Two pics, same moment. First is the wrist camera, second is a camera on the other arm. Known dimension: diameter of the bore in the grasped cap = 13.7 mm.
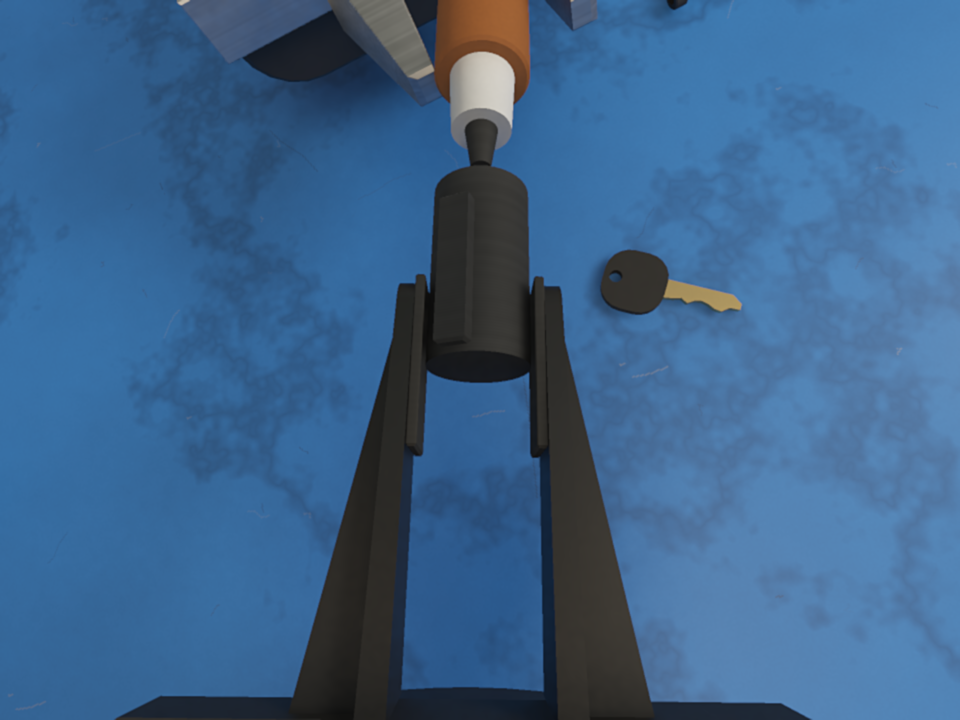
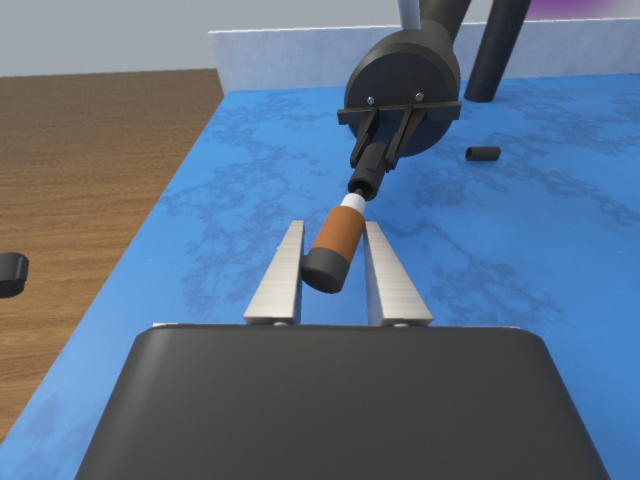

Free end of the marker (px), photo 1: (480, 167)
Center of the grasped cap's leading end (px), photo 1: (481, 195)
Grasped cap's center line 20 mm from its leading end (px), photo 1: (479, 293)
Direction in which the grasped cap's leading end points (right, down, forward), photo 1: [0.01, -0.95, 0.33]
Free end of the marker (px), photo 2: (359, 191)
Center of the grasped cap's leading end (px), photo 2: (361, 190)
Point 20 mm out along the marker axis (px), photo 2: (369, 169)
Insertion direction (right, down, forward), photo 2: [-0.36, 0.75, -0.56]
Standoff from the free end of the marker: 4 mm
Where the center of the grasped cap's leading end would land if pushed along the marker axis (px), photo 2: (359, 195)
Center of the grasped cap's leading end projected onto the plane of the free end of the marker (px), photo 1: (481, 176)
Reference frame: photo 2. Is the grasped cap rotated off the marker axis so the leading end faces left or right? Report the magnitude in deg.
0.1 degrees left
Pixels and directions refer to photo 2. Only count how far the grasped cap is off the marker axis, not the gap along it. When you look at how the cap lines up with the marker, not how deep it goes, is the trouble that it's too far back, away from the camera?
Yes
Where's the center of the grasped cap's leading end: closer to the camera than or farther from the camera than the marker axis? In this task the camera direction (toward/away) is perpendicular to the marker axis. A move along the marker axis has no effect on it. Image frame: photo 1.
Farther
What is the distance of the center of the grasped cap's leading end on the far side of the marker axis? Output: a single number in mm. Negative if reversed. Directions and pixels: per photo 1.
3
